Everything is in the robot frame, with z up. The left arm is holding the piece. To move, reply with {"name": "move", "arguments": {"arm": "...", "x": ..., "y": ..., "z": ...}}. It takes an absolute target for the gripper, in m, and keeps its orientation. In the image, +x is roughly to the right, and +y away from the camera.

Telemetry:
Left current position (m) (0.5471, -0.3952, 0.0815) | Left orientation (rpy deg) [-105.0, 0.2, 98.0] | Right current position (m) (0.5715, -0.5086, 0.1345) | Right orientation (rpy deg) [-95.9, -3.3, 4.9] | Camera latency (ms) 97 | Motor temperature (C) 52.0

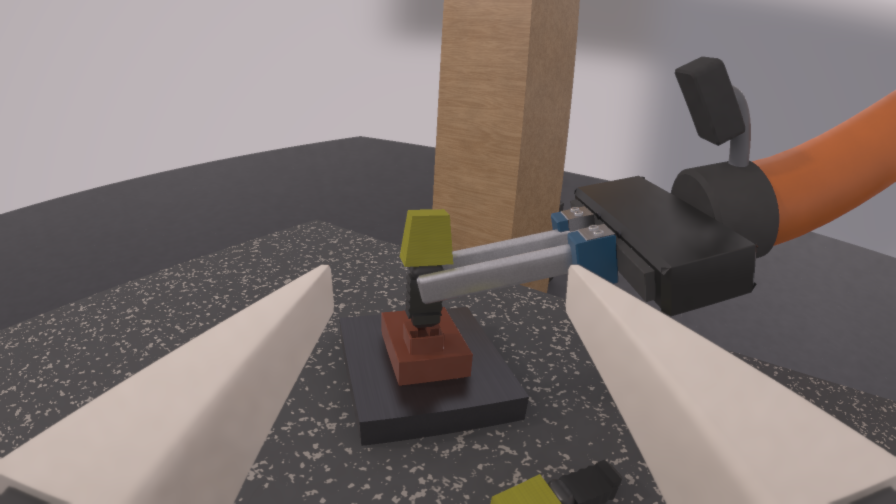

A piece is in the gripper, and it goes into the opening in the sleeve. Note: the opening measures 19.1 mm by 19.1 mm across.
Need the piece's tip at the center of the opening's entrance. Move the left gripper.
{"name": "move", "arguments": {"arm": "left", "x": 0.5475, "y": -0.3946, "z": 0.0774}}
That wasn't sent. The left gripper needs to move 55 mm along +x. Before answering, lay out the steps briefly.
Now at (0.5471, -0.3952, 0.0815)
Move by (0.0550, 0.0000, 0.0000)
x: 0.5471 + 0.0550 = 0.6021
y: -0.3952 + 0.0000 = -0.3952
z: 0.0815 + 0.0000 = 0.0815
Answer: {"name": "move", "arguments": {"arm": "left", "x": 0.6021, "y": -0.3952, "z": 0.0815}}
